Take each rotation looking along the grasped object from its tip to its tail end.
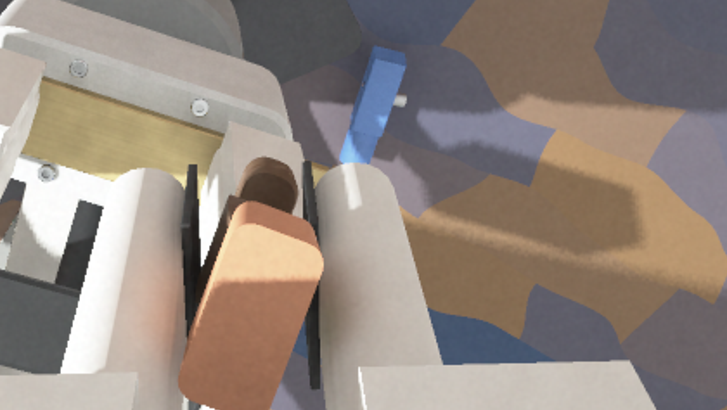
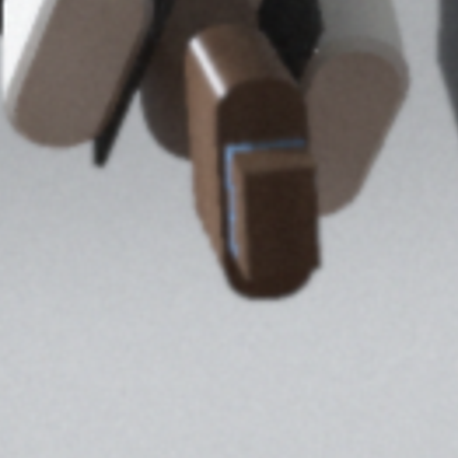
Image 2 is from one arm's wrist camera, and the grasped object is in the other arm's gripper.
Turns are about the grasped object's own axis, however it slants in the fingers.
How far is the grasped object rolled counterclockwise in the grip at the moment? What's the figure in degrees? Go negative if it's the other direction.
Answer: 22
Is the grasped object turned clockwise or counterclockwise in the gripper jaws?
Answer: counterclockwise
